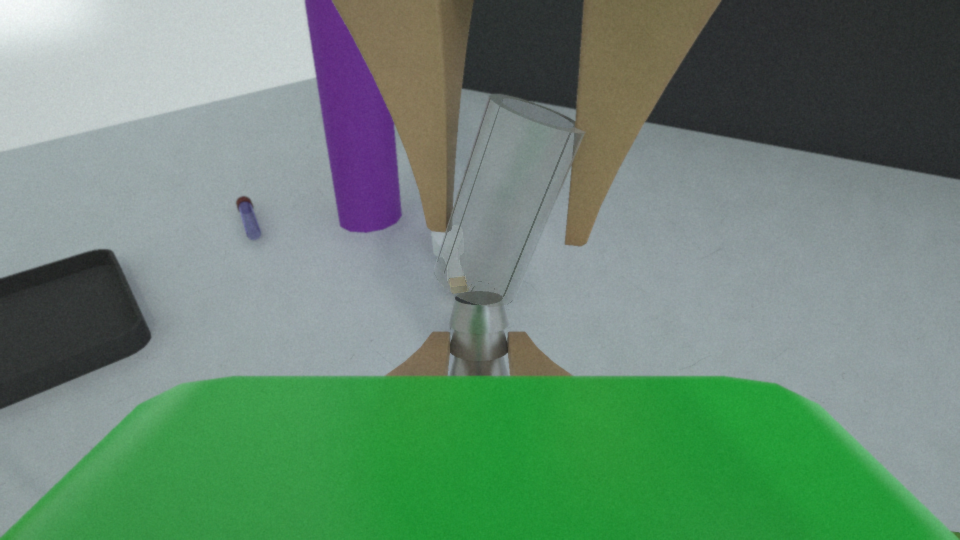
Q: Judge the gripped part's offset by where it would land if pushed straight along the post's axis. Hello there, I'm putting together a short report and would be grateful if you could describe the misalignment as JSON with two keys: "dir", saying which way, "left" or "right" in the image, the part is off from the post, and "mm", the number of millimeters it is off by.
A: {"dir": "left", "mm": 0.8}
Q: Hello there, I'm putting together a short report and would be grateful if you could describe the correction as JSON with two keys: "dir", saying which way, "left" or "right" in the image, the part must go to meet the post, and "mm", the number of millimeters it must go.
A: {"dir": "right", "mm": 0.8}
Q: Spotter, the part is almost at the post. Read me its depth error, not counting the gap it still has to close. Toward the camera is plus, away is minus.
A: +3.0 mm
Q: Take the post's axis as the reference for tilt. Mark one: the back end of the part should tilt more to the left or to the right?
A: left
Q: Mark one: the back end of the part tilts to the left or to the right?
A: right
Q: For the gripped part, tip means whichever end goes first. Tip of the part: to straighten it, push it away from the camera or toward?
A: Toward
